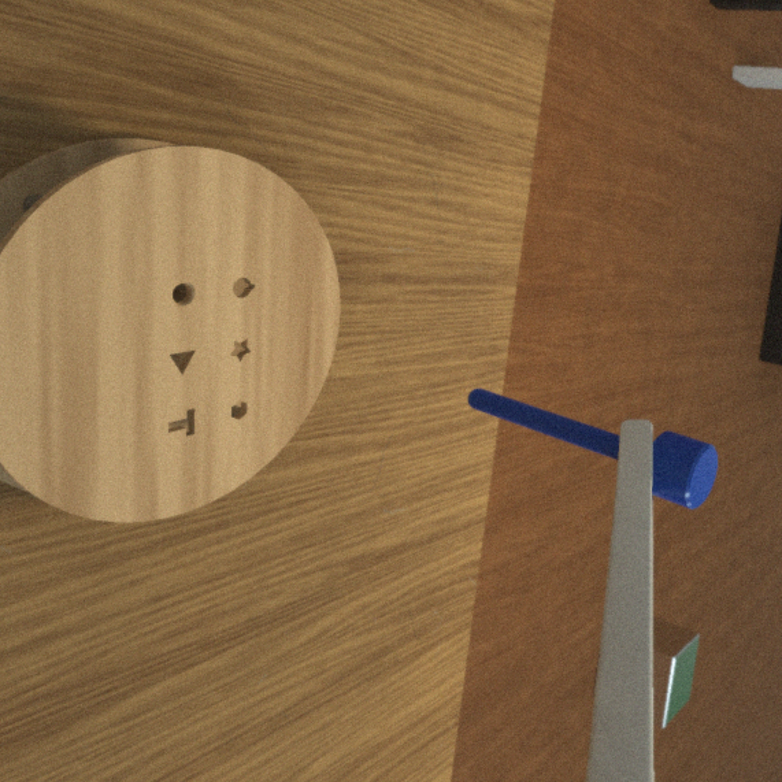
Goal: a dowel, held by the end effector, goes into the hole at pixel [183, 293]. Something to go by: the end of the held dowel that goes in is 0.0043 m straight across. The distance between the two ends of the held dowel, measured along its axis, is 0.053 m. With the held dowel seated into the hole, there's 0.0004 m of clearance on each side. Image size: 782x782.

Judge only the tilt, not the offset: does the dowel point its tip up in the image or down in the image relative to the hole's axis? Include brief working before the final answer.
Tip at (470, 396)
50 mm back along its center line: (690, 472)
If it were straight, that would be at (697, 459)
The difference has a component of 14.2 px down in the image
At about 5.91 px/mm, that's 14.2 / 5.91 = 2.4 mm
Its tail end leans asin(2.4 / 50) = 3° that way, so its tip points up in the image
Answer: up

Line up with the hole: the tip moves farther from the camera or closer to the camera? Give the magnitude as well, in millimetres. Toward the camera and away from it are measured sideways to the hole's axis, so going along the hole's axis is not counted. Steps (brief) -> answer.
Tip at (470, 396), hole at (183, 293)
Gap along the axis ≈ 86.8 mm
Pushed straight in, it lands at (191, 318)
Its miss has a component of 16.4 px farther from the camera
Scale that way ≈ 3.78 px/mm
Offset = 16.4 / 3.78 = 4.3 mm
Answer: 4.3 mm closer

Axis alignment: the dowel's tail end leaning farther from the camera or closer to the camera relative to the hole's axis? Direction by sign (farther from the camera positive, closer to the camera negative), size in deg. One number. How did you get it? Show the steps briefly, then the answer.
If it were straight, the dowel would be seen about 54° from end-on
It's seen about 52° from end-on
Its tail end leans 54 - 52 = 2° closer to the camera, so its tip points farther from the camera
Answer: -2
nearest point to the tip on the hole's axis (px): (465, 367)
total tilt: 3°
